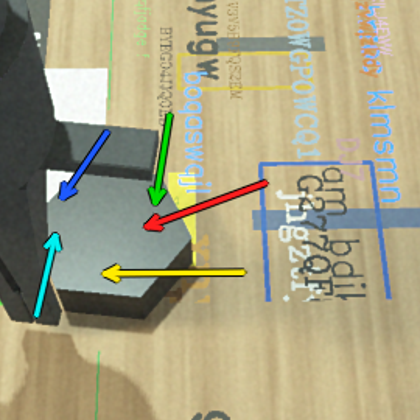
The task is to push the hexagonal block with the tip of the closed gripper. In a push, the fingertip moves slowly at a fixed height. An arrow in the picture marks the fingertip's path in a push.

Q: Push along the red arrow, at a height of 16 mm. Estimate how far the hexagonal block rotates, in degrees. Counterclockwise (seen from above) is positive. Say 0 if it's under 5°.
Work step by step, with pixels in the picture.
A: The push goes from (265, 183) to (147, 226).
In the picture, it goes mostly left.
The center of mass is at (112, 242). Projected to the push's height, it's at (111, 238).
The push's line passes through the center of mass.
Pushing left, through the center of mass, slides it with almost no turn.
Answer: 0
